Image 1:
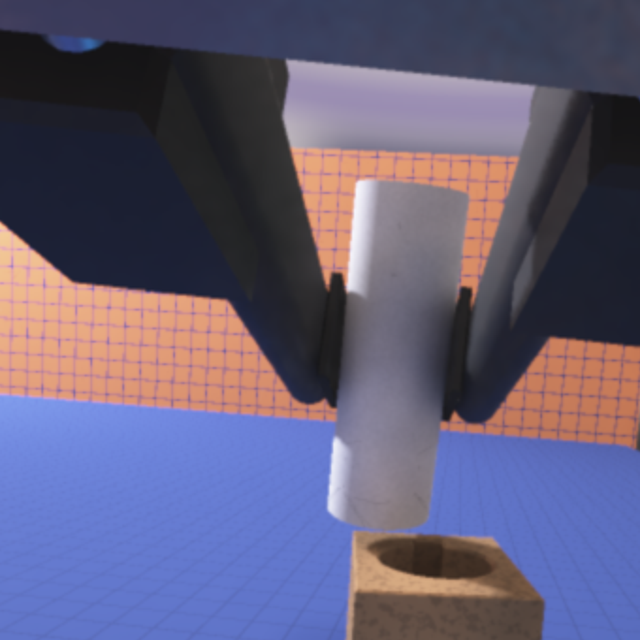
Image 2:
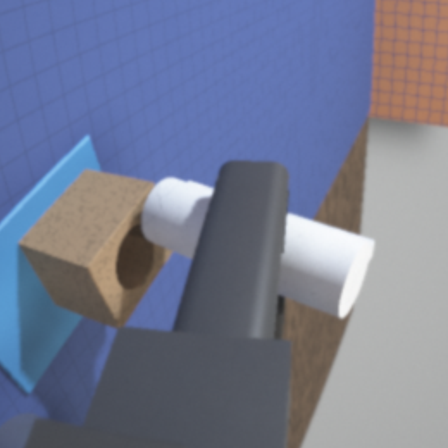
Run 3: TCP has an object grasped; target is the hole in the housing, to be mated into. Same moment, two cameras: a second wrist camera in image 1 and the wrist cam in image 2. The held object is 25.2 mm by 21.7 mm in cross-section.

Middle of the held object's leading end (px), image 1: [378, 510]
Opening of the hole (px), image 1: [435, 559]
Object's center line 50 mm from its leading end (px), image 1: [404, 271]
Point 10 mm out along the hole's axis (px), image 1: [439, 509]
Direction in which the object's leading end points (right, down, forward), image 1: [-0.11, 0.96, 0.24]
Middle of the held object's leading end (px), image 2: [164, 210]
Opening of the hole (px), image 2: [137, 257]
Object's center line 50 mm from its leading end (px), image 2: [304, 262]
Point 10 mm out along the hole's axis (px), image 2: [162, 264]
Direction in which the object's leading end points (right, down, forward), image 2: [-0.88, -0.26, 0.40]
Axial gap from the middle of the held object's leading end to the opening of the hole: 6.4 mm
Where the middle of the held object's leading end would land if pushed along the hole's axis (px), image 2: [147, 206]
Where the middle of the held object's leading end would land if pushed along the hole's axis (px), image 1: [376, 539]
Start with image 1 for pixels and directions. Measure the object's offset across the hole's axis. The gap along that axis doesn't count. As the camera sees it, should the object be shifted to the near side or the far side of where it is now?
the near side
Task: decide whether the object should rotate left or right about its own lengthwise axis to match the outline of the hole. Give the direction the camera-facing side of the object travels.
Right
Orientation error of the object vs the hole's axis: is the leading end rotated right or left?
Left
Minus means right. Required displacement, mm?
-12.5 mm
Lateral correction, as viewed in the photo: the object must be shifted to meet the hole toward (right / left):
Right
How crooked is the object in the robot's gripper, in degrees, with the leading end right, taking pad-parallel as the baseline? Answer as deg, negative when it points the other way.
0
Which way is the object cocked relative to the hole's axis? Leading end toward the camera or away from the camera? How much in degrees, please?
Away, 8°
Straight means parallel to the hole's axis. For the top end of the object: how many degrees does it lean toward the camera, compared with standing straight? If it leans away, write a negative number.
+8°
